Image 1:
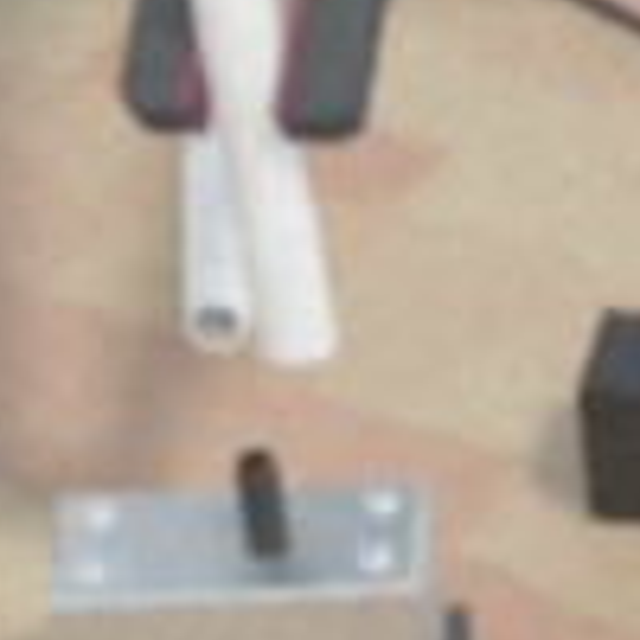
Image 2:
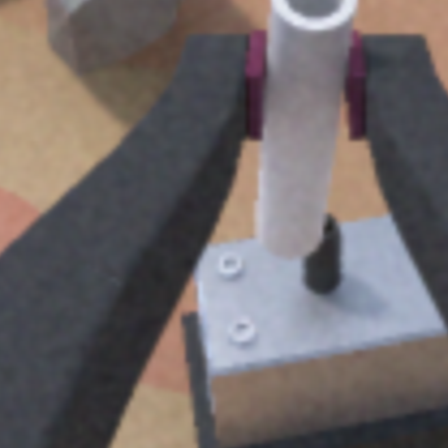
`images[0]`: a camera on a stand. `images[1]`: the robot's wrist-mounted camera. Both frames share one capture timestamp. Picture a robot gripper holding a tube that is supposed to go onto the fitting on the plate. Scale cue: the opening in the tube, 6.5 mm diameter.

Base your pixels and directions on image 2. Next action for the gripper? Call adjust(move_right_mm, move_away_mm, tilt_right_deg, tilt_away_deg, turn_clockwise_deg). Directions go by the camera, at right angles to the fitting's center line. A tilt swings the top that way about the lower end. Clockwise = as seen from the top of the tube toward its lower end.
adjust(4.8, 8.5, -4, 6, 0)
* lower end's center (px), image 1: [297, 346]
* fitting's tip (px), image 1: [254, 458]
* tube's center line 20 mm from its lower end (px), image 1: [270, 201]
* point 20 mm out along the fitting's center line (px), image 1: [231, 326]
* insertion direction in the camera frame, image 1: [0.05, 0.72, 0.70]
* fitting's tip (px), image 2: [322, 225]
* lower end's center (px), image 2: [289, 229]
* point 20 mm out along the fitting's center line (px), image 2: [323, 140]
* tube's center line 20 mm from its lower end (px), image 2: [297, 150]
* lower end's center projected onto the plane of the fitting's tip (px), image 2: [290, 276]
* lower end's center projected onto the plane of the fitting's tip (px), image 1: [309, 420]

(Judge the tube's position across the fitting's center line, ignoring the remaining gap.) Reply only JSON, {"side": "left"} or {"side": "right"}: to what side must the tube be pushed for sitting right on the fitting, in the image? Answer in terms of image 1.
{"side": "left"}

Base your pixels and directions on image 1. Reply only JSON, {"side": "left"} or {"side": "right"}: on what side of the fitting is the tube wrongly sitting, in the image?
{"side": "right"}

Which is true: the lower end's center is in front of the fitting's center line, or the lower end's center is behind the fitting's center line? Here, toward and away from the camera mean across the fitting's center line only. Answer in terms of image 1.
behind

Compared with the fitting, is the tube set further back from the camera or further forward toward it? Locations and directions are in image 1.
Further back
